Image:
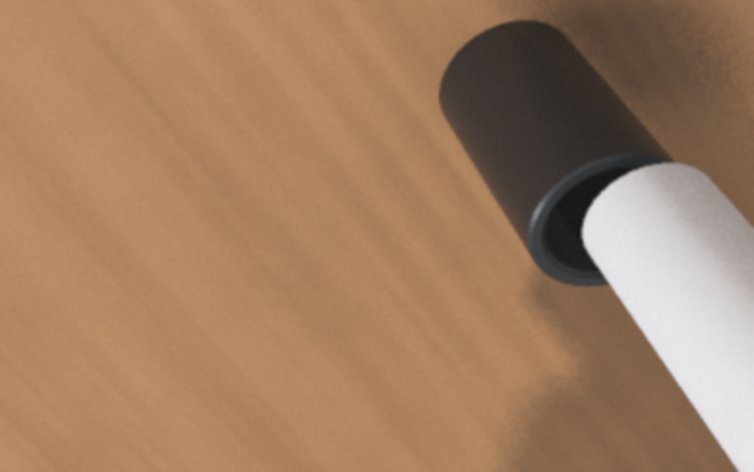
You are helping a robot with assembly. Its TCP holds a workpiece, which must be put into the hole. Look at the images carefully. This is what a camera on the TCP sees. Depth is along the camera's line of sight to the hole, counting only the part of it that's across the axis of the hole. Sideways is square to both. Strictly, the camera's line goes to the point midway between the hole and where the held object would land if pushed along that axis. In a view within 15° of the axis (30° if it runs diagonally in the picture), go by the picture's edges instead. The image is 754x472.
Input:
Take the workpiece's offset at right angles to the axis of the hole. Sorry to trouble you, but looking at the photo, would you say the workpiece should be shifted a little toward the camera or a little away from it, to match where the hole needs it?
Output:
away
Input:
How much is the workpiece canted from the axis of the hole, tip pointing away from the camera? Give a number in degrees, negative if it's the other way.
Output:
0
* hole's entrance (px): (611, 223)
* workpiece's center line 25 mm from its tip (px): (741, 336)
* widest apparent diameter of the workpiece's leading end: 142 px
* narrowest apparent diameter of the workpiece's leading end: 96 px
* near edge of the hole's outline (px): (581, 185)
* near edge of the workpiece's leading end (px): (619, 178)
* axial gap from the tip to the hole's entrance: 6.7 mm
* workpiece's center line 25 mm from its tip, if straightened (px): (741, 336)
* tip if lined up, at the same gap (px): (631, 251)
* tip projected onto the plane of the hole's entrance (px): (627, 191)
